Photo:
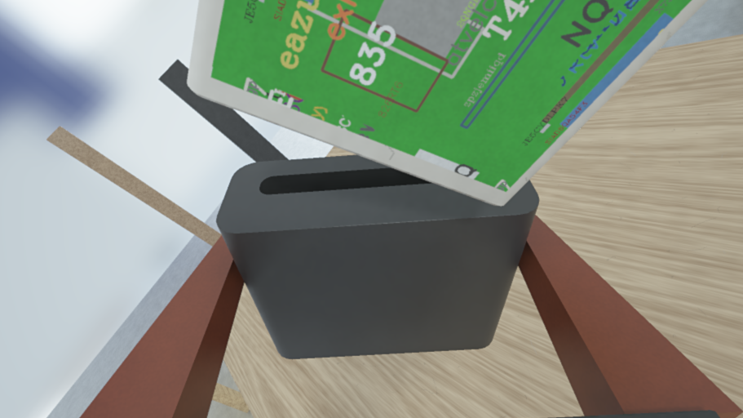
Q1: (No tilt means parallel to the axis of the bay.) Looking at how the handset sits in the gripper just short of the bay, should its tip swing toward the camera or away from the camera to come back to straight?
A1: Its tip should swing 2° toward the camera.
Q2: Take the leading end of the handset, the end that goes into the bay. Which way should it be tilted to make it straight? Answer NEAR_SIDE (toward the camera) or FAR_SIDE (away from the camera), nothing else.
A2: NEAR_SIDE
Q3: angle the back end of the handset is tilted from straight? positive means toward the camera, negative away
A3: +2°
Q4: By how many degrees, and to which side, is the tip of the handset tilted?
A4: 29° to the left
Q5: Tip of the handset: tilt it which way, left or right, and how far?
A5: 29° to the right
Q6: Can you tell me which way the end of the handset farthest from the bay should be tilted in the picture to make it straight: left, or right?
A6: Left
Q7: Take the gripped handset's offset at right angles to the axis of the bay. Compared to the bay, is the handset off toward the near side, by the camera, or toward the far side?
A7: Toward the near side, 32 mm.
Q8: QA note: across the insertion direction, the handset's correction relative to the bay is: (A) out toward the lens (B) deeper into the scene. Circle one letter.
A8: B
